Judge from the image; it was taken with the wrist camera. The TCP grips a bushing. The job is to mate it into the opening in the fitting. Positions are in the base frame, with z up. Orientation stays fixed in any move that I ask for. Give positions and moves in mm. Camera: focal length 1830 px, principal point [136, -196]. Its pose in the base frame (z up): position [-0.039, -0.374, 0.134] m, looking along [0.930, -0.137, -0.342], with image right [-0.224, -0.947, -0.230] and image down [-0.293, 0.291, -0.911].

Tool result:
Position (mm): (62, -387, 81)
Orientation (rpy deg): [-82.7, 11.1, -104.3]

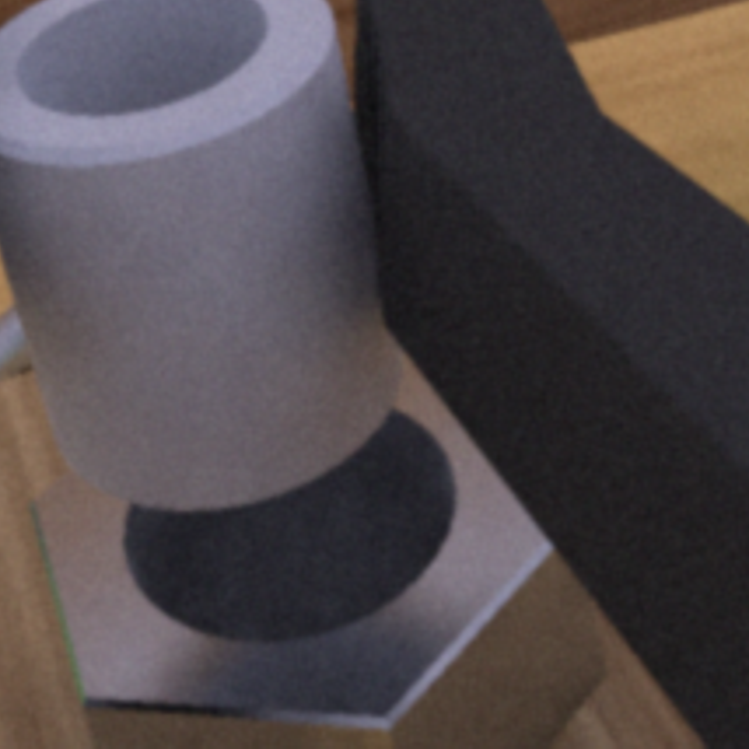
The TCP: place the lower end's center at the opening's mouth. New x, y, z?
(65, -389, 67)
